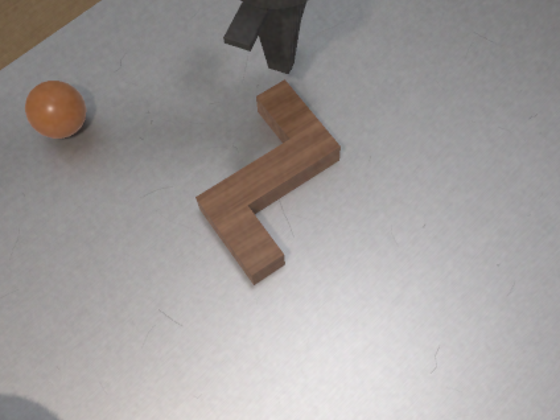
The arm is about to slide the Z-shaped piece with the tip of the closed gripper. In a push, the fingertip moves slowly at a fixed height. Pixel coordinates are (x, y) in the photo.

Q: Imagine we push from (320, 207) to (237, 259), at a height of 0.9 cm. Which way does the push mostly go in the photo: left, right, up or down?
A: left

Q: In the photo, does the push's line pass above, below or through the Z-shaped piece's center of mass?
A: Below it

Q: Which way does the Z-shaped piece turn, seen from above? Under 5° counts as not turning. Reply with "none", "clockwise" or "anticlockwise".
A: clockwise
